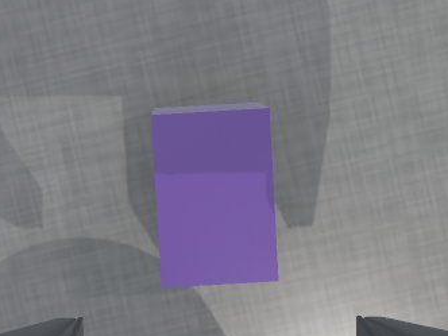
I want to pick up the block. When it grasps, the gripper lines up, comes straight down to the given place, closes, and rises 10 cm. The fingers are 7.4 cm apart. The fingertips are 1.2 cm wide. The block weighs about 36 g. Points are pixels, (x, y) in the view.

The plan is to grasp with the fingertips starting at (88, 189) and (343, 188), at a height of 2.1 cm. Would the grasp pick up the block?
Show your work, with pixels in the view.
Way in: clear.
The fingers overlap it by 0.3 cm from their tips.
Width at the pads: 3.3 cm
Once gripped, the pads press on it head-on.
Weight: about 36 g
Center of mass: (213, 189), 0.2 cm horizontally from the middle of where it's gripped
The pads can hold that.
Answer: Yes
